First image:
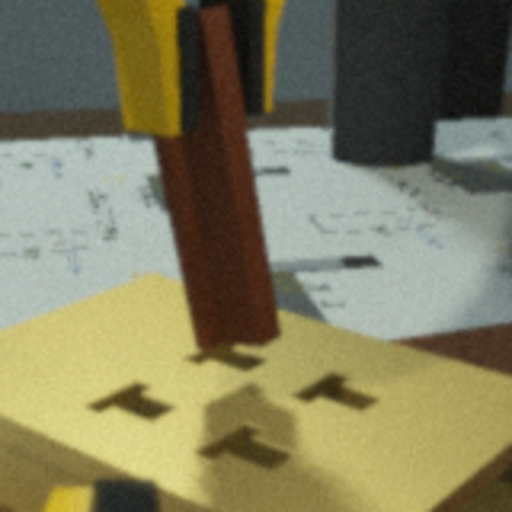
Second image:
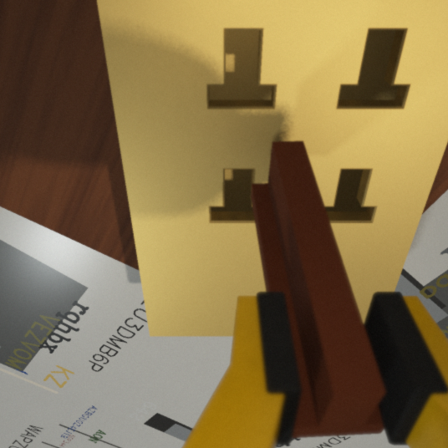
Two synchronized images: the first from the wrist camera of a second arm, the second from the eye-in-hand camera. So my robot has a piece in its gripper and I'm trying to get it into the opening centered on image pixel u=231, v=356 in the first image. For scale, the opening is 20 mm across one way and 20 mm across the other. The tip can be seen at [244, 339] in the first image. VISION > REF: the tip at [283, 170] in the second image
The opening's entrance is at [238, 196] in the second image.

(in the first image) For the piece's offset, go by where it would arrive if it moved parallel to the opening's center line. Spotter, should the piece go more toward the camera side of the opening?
No

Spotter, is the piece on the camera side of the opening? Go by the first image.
Yes

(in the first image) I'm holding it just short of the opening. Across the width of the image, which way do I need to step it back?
To the left.

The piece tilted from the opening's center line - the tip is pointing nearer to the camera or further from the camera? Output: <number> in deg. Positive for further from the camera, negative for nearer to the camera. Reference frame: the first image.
-4

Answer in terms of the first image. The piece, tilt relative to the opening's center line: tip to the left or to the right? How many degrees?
Right, 10 degrees

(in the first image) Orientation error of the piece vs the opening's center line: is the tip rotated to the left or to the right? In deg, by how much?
Right, 10 degrees
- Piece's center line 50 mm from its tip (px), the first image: [209, 150]
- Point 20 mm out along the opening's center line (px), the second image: [240, 225]
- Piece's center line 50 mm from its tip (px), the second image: [315, 293]
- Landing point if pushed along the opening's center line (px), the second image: [278, 152]
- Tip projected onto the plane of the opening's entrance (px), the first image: [244, 385]

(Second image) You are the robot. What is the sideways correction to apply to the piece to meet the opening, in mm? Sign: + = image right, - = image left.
-16.1 mm

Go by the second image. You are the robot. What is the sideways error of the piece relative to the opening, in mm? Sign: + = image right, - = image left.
+16.1 mm
